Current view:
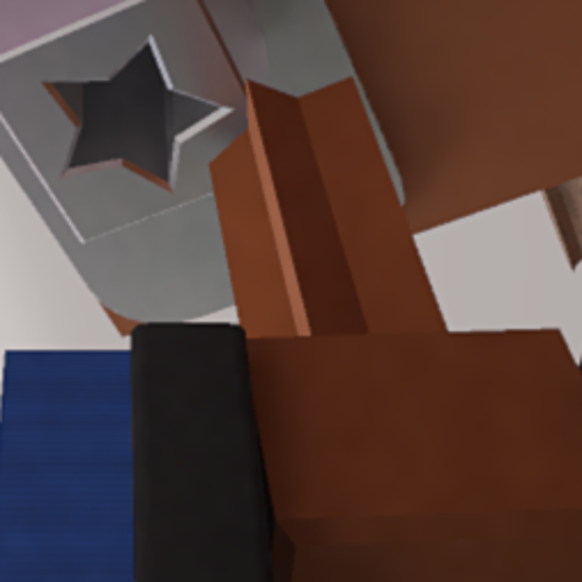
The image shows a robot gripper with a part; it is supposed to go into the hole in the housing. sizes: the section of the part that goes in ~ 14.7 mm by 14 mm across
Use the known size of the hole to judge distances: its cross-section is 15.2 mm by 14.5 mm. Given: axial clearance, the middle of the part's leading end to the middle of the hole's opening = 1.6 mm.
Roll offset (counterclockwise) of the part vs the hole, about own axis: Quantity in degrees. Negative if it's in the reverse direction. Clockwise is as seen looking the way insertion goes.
-26
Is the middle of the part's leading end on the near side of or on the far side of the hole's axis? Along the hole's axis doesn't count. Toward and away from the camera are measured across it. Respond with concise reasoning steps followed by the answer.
Tip at (293, 139), hole at (131, 121)
Gap along the axis ≈ 1.6 mm
Pushed straight in, it lands at (291, 128)
Its miss has a component of 25.1 px to the far side
Scale that way ≈ 9.34 px/mm
Offset = 25.1 / 9.34 = 2.7 mm
Final answer: far side
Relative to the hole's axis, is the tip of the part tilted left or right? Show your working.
Tip at (293, 139)
30 mm back along its center line: (361, 375)
If it were straight, that would be at (338, 387)
The difference has a component of 22.7 px right
At about 14.47 px/mm, that's 22.7 / 14.47 = 1.6 mm
Its tail end leans asin(1.6 / 30) = 3° that way, so its tip points left
Final answer: left
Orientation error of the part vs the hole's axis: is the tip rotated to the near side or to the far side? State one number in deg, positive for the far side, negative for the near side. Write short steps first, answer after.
Tip at (293, 139)
30 mm back along its center line: (361, 375)
If it were straight, that would be at (338, 387)
The difference has a component of 9.1 px to the near side
At about 9.92 px/mm, that's 9.1 / 9.92 = 0.9 mm
Its tail end leans asin(0.9 / 30) = 2° that way, so its tip points to the far side
Final answer: 2
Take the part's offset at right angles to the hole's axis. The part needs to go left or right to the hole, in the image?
Left
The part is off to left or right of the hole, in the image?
Right
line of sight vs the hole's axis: 35°
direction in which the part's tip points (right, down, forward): [-0.05, -0.62, 0.78]
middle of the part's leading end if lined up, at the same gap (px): (131, 131)
